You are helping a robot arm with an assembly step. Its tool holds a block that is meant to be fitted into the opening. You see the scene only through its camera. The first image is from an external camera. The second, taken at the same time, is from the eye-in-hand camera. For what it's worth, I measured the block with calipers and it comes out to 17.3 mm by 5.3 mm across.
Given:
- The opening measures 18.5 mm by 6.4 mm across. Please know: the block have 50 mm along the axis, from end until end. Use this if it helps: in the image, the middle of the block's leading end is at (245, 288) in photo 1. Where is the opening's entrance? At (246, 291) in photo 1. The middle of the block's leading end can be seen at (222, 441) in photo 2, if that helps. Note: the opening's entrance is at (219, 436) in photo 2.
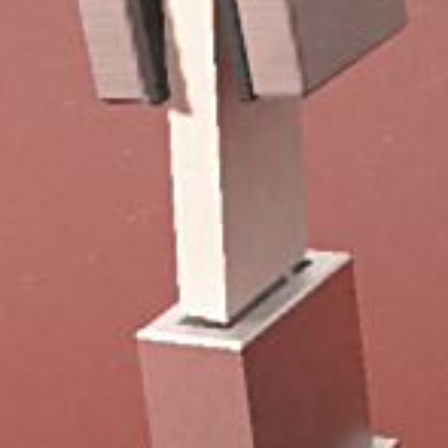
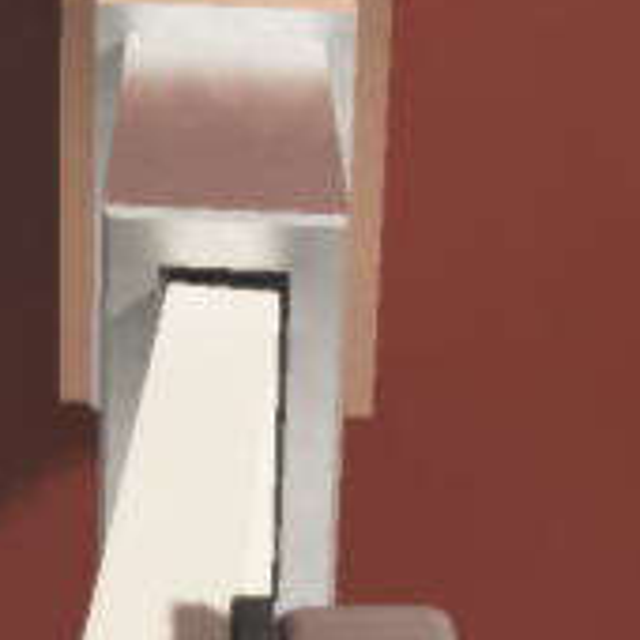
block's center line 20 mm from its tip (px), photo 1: (236, 104)
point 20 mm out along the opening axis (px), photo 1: (222, 106)
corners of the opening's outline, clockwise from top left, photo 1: (174, 324), (262, 255), (315, 260), (229, 330)
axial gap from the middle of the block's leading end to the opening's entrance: 0.4 mm
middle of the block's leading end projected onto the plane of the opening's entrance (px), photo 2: (222, 436)
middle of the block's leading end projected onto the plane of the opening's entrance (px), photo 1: (245, 291)
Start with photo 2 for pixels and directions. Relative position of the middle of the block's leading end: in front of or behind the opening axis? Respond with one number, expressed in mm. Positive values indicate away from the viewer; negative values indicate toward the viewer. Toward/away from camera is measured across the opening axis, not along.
0.0
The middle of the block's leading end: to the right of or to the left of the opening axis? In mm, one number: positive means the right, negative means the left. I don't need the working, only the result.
+0.1
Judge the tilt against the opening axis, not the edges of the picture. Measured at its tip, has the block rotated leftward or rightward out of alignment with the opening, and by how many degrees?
Rightward, 5°
